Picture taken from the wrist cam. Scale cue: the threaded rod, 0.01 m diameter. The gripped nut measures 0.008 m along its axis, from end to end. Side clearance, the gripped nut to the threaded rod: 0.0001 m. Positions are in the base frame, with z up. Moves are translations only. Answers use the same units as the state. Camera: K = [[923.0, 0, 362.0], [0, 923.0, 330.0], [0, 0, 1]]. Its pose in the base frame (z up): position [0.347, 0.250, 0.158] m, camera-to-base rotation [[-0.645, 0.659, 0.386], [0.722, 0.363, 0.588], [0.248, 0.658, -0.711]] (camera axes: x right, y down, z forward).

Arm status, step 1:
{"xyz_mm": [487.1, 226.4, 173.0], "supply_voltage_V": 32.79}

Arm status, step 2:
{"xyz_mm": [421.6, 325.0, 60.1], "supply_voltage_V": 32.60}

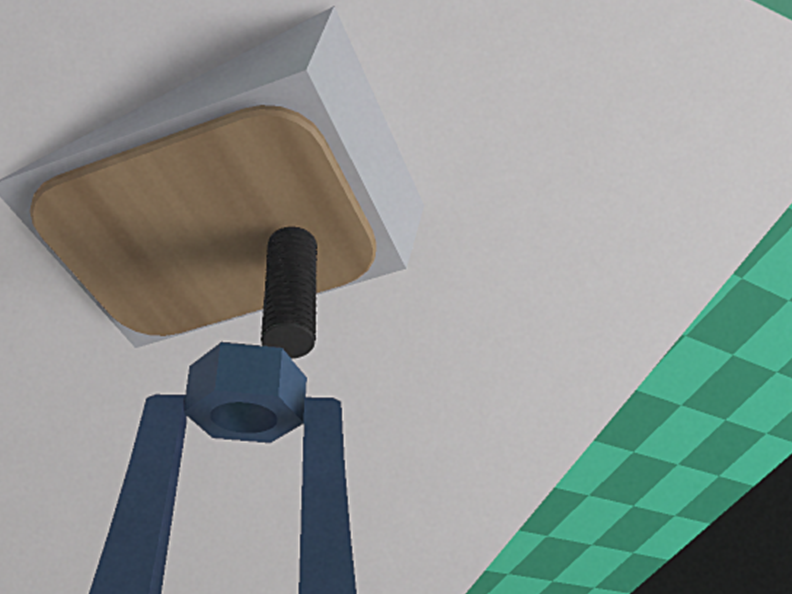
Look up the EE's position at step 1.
[487.1, 226.4, 173.0]
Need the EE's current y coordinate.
325.0 mm
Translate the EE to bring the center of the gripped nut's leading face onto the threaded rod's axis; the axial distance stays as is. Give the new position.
[426.8, 336.5, 60.2]
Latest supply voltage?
32.60 V
